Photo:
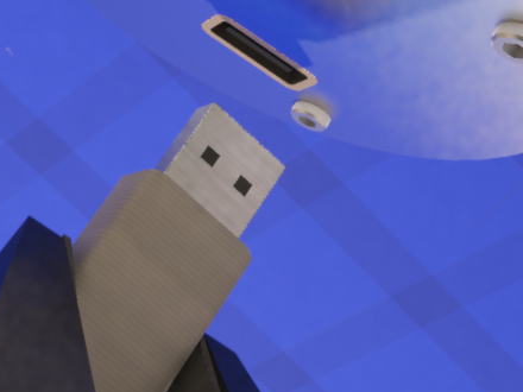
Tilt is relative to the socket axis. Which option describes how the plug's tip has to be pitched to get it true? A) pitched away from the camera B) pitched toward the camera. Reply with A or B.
B
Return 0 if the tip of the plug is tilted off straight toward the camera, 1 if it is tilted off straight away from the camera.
1
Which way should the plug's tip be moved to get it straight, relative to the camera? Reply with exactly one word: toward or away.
toward
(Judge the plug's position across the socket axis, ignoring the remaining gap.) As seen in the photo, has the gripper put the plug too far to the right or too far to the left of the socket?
It has put it too far to the right.
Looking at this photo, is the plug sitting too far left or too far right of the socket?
It's sitting too far right.
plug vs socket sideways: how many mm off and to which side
3.2 mm, right
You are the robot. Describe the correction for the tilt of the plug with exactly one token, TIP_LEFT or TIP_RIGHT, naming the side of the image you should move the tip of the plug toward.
TIP_LEFT
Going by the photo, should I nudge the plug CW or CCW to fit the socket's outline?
Nudge it 6° CCW.
